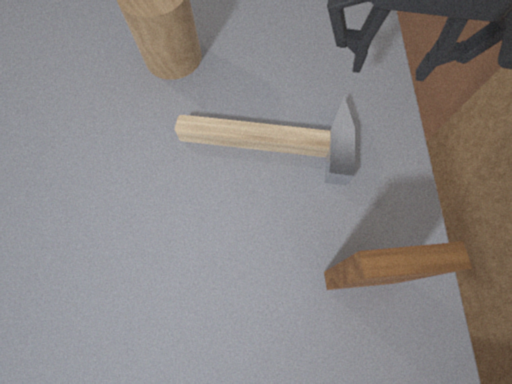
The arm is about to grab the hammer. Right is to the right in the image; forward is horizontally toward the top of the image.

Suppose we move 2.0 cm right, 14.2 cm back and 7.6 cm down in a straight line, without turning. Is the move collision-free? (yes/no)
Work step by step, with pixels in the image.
Path of the gripper's tip: (387, 71) to (401, 263)
Height above the table: 7.3 cm to -0.3 cm
After 13.7 cm, the body of the gripper hits the tall wooden block at (444, 248).
Answer: no
